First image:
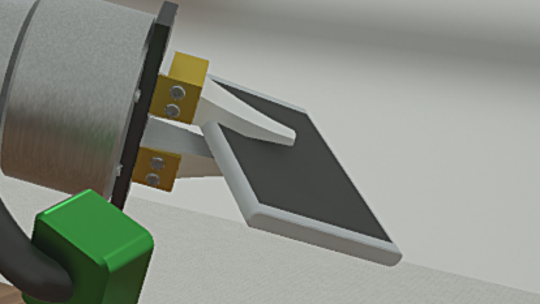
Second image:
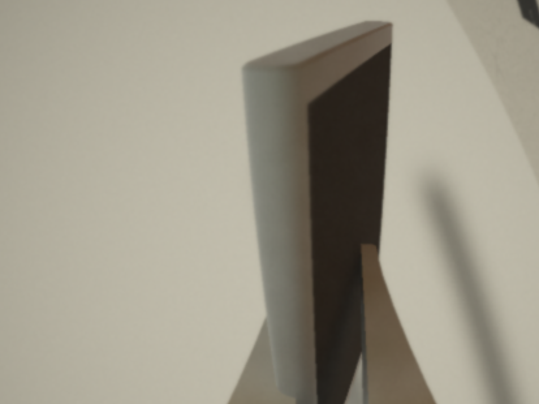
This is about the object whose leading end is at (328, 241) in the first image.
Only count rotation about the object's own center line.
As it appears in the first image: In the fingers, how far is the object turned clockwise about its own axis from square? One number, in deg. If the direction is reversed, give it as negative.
+16

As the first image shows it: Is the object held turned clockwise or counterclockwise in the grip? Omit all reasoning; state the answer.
Clockwise
